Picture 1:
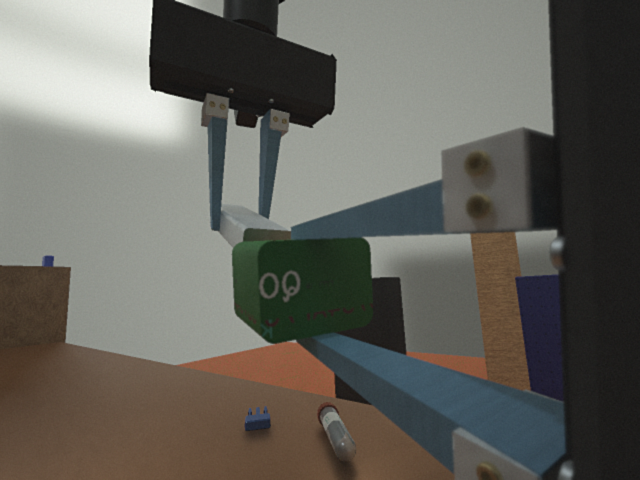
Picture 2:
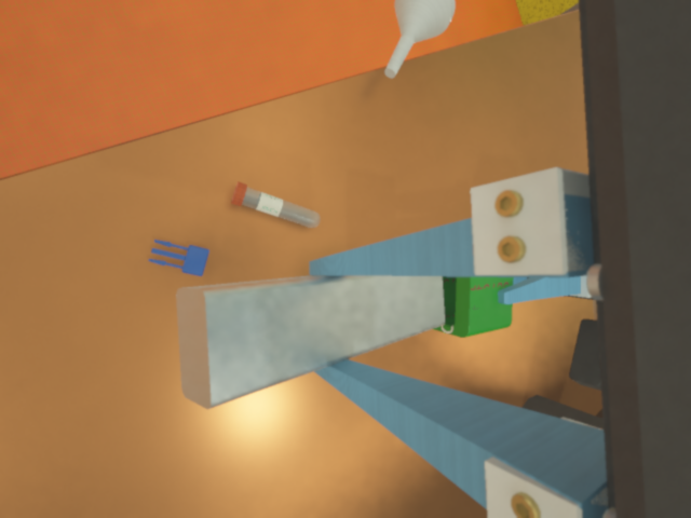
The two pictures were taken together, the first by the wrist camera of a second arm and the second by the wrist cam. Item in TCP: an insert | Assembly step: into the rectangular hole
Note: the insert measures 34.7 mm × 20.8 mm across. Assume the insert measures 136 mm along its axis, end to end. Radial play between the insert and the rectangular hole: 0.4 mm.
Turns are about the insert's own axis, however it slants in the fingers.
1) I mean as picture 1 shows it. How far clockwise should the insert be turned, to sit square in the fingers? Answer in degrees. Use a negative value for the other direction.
0
